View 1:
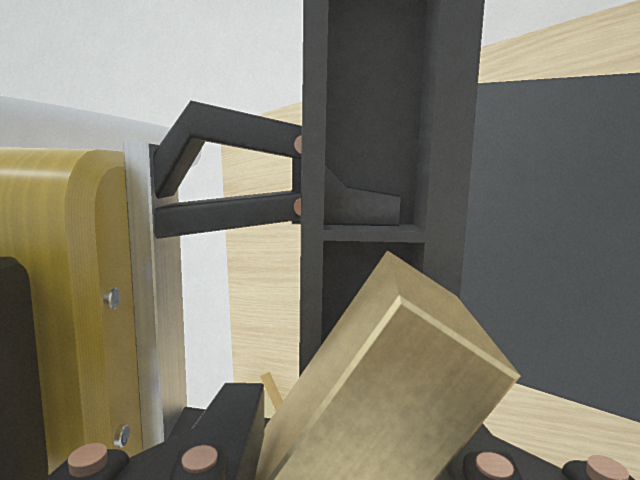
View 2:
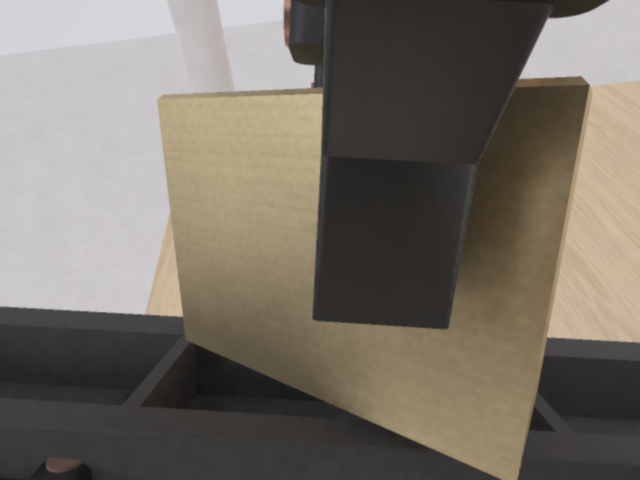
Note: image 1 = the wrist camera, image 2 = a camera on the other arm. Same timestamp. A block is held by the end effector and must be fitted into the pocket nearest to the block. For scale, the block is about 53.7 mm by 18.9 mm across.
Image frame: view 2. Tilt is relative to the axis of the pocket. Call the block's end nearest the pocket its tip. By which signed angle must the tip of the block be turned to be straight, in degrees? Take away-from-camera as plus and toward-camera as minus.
-7°
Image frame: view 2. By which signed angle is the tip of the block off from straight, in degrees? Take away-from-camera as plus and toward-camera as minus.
+7°
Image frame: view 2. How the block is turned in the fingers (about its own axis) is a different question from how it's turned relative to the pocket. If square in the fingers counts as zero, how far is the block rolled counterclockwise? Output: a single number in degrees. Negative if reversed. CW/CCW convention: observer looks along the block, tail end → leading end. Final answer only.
-32
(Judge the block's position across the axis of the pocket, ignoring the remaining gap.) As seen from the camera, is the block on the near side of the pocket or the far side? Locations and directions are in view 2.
near
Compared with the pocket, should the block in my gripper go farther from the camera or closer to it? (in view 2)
It should go farther from the camera.
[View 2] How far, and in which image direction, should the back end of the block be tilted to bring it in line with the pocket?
2° to the right
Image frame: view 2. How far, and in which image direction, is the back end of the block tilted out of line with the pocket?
2° to the left
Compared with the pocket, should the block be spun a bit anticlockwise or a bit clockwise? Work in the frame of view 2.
anticlockwise
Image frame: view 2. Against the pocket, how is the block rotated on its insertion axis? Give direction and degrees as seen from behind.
Clockwise 32°
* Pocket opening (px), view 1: (368, 357)
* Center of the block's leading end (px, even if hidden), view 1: (357, 362)
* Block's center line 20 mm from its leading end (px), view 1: (353, 405)
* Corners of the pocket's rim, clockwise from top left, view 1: (323, 240), (424, 242), (410, 462), (318, 460)
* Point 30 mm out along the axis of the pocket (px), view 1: (387, 434)
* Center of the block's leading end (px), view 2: (343, 365)
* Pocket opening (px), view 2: (343, 374)
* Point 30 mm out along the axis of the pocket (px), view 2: (354, 199)
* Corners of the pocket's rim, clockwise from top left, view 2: (195, 335), (489, 352), (556, 431), (139, 406)
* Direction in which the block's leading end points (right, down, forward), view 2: [0.01, 0.95, 0.30]
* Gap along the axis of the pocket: 3.5 mm
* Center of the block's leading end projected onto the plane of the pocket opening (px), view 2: (342, 385)
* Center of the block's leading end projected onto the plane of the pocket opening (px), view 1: (355, 355)
